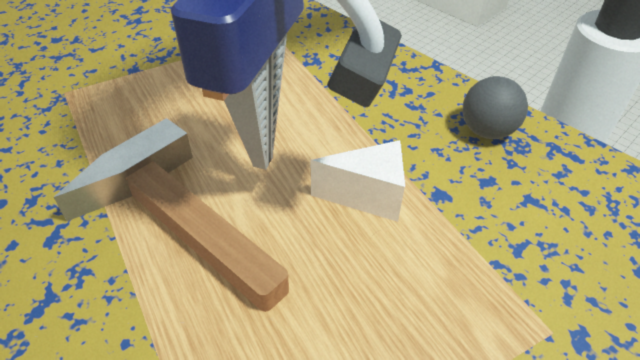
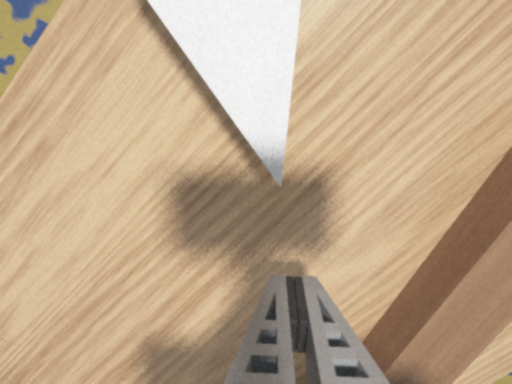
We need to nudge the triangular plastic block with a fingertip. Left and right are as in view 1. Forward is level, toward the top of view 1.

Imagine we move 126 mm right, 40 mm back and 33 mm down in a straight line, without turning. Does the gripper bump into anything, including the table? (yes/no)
yes
